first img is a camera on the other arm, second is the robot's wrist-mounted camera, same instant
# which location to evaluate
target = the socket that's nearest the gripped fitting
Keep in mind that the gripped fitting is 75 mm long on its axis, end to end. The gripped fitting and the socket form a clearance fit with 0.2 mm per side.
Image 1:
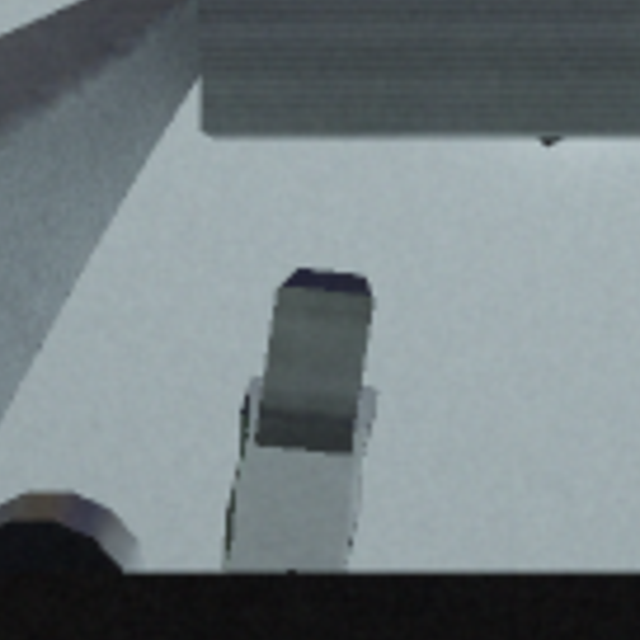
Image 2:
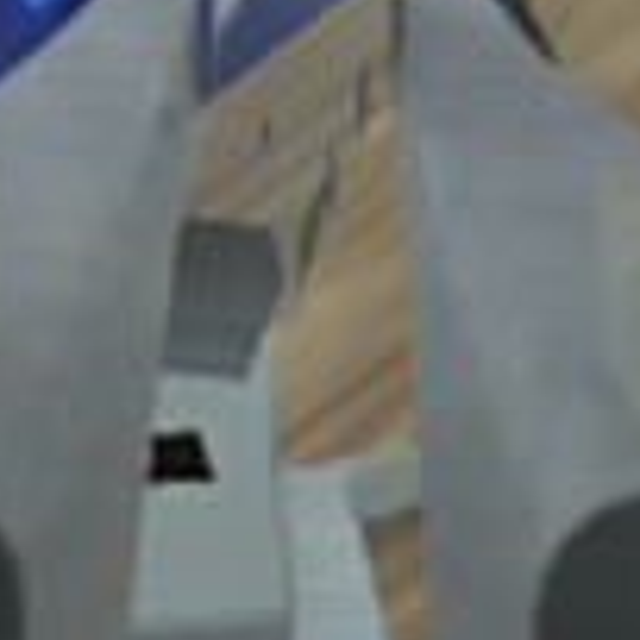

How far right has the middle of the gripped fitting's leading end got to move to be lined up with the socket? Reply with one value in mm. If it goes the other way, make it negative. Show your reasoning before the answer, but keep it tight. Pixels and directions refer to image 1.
Tip at (328, 280), socket at (351, 86)
Gap along the axis ≈ 15.2 mm
Pushed straight in, it lands at (325, 88)
Its miss has a component of 26.3 px left
Scale that way ≈ 13.35 px/mm
Offset = 26.3 / 13.35 = 2.0 mm
Answer: +2.0

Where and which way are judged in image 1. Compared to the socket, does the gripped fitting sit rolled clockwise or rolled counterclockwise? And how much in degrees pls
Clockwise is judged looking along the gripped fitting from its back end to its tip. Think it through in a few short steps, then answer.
Across its tip, its midline runs from (282, 275) to (375, 286)
Matched to the socket, that would run from (282, 273) to (375, 288)
So it's rolled about 5° clockwise
Answer: 5 degrees clockwise

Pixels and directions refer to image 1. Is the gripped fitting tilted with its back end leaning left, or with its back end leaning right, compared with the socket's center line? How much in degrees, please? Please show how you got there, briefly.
Tip at (328, 280)
20 mm back along its center line: (292, 525)
If it were straight, that would be at (333, 528)
The difference has a component of 41.7 px left
At about 13.2 px/mm, that's 41.7 / 13.2 = 3.2 mm
Its back end leans asin(3.2 / 20) = 9° that way, so its tip points right
Answer: 9 degrees left

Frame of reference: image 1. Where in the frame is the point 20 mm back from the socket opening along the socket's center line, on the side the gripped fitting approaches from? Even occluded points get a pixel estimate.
(355, 337)

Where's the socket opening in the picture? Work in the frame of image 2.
(159, 458)

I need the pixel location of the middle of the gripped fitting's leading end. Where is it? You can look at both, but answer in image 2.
(190, 352)

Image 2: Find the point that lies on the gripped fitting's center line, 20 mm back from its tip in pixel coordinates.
(250, 180)

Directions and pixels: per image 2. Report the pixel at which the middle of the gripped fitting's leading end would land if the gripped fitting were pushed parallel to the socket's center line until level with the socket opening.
(187, 464)

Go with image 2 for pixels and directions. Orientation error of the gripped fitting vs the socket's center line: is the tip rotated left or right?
left

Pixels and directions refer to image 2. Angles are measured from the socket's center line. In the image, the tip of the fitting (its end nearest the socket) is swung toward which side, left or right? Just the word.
left

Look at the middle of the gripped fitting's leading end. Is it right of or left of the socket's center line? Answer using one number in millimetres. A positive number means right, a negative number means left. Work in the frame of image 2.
+1.9

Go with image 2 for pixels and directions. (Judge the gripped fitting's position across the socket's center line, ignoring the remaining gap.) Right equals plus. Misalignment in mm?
1.9 mm
